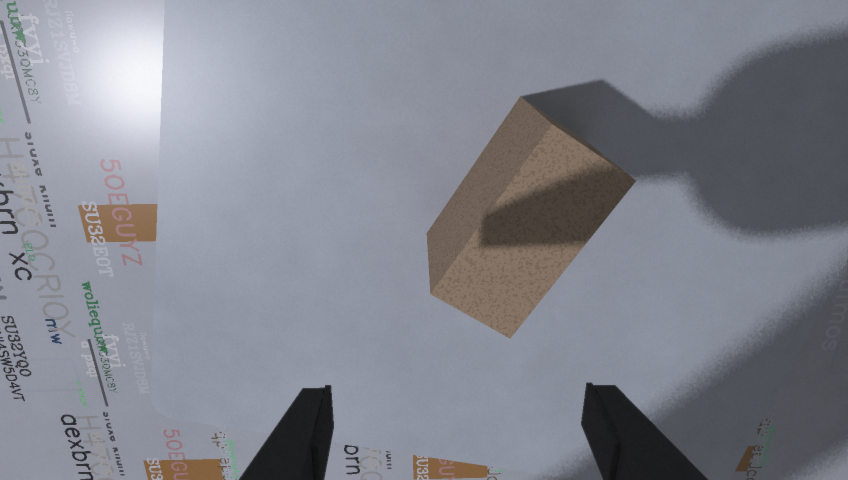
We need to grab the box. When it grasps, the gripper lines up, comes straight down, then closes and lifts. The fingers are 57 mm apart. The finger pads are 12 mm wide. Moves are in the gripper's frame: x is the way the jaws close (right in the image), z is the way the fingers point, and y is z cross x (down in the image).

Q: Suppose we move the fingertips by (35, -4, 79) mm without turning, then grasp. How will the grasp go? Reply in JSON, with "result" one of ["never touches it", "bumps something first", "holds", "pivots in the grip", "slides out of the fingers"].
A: {"result": "never touches it"}
